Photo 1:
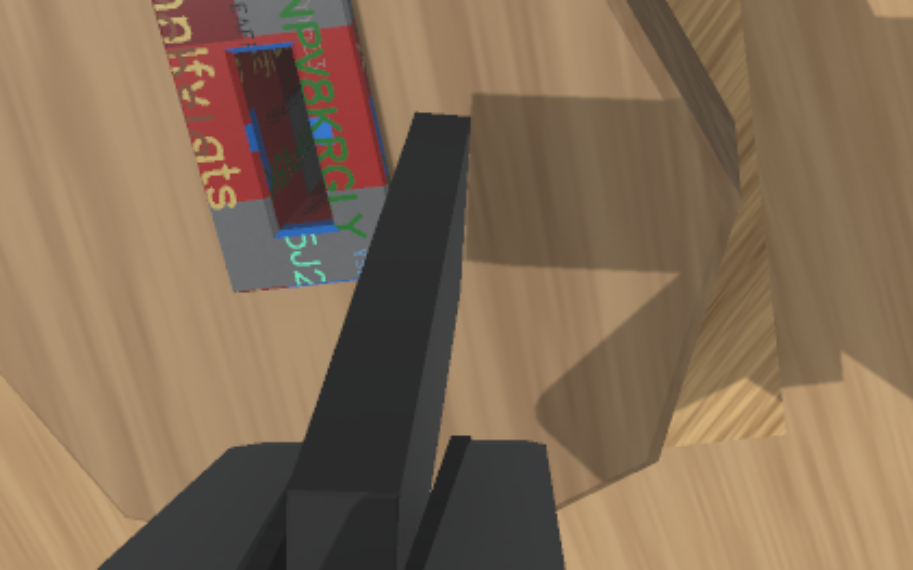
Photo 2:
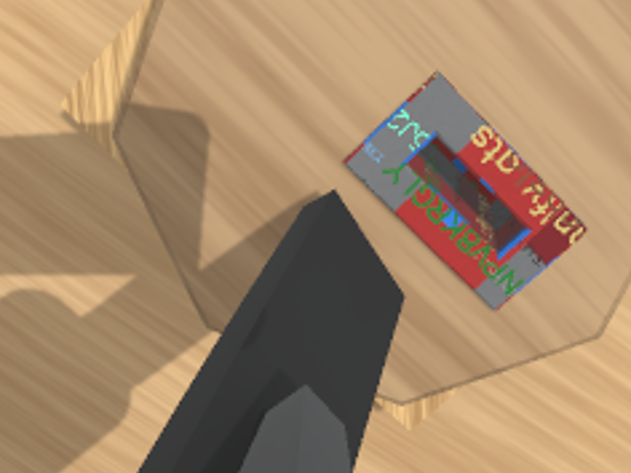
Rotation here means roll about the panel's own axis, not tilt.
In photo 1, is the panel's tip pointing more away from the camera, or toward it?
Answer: away
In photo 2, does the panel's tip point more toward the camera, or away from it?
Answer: away
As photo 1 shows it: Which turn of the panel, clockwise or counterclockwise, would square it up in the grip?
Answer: counterclockwise
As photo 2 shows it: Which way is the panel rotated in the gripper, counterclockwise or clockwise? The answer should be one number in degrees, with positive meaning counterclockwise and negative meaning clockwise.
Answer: -7
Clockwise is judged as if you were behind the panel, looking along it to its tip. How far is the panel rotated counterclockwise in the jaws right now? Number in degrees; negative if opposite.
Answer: -7
